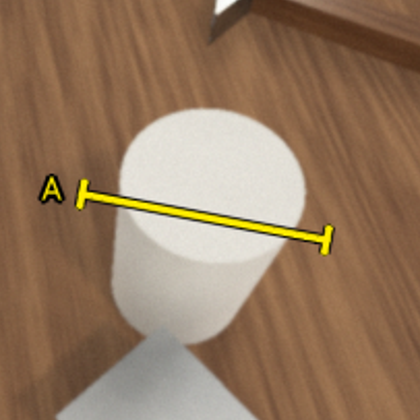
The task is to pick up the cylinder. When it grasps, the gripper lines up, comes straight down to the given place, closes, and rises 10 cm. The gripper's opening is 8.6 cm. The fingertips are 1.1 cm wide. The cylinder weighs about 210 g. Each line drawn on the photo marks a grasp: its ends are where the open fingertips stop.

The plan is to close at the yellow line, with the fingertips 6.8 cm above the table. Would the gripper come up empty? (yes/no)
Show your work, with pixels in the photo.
Open fingertips: [82, 194] and [326, 240]
Way in: clear.
The fingers overlap it by 1.5 cm from their tips.
Width at the pads: 5.9 cm
Once gripped, the pads press on it head-on.
Weight: about 210 g
Center of mass: [191, 240], 0.5 cm horizontally from the middle of where it's gripped
The pads can hold that.
Answer: no
